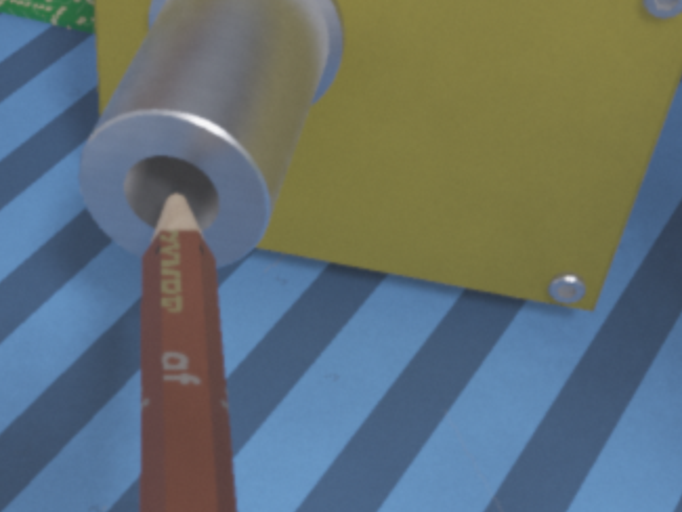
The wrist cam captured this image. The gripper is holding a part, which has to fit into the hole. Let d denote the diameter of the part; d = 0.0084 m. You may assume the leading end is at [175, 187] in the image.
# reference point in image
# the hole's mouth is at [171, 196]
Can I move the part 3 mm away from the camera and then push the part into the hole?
No. Swing the part's rear end 13° left and 15° away from the camera, pivoting on its leading end. Then make that move, and guide it straight in.
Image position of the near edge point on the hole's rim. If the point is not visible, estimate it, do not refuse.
[187, 161]
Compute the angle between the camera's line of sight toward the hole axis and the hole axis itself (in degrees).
42°
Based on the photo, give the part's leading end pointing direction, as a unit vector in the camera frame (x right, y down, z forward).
[0.00, -0.60, 0.80]
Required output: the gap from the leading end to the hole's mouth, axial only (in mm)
2 mm
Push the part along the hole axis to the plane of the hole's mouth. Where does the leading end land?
[179, 178]
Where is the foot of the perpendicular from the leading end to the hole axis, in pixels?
[167, 205]
